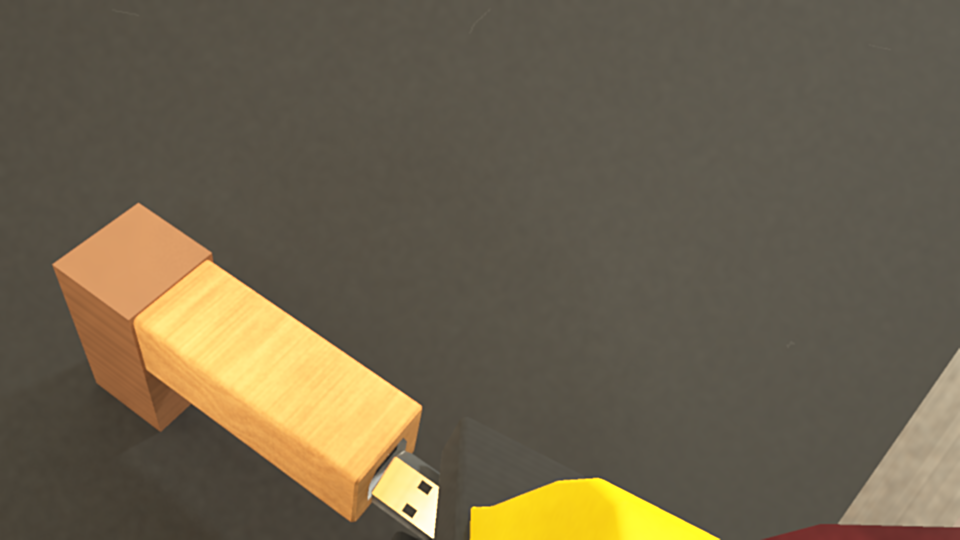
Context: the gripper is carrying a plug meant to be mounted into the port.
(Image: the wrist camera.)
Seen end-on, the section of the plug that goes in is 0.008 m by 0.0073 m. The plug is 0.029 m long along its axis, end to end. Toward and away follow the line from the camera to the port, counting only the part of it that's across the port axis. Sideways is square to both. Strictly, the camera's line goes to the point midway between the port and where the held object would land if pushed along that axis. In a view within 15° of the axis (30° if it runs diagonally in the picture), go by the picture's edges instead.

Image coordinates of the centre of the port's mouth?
(388, 465)
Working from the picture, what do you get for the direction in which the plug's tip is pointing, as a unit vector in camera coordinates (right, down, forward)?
[-0.82, -0.51, 0.25]
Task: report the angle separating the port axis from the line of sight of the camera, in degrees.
77.6°
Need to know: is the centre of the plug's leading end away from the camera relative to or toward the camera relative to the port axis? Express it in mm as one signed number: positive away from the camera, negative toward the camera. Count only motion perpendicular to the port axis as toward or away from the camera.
-5.3
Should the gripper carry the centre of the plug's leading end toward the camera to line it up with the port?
No
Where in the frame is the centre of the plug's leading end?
(388, 475)
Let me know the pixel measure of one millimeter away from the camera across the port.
1.5
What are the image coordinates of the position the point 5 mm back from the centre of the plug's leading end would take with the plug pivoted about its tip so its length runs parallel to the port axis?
(418, 496)
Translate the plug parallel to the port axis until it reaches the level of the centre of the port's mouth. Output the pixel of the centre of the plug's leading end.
(377, 467)
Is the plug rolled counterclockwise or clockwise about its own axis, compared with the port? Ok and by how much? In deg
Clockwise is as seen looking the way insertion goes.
Counterclockwise, 26.9°
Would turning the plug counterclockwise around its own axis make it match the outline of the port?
No
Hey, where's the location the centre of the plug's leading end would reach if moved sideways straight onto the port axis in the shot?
(399, 473)
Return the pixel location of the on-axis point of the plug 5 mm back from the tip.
(418, 496)
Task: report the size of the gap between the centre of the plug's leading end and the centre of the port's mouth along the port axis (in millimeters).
2.0 mm
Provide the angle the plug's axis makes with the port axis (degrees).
0.0°
